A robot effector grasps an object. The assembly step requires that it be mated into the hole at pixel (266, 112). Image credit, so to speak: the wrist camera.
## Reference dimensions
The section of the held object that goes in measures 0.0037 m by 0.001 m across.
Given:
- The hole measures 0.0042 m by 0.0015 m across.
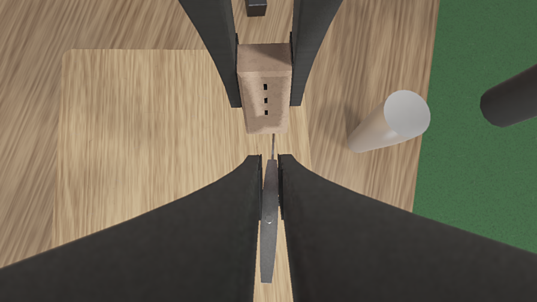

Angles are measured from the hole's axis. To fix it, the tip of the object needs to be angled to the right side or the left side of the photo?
It needs to be angled to the left side.

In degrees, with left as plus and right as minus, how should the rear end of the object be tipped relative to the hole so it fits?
-4.0°

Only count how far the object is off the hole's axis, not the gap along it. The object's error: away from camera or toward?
Toward the camera.

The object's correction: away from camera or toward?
Away from the camera.

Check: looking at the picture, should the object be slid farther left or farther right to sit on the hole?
Farther left

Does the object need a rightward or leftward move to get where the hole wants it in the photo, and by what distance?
Leftward, 3 mm
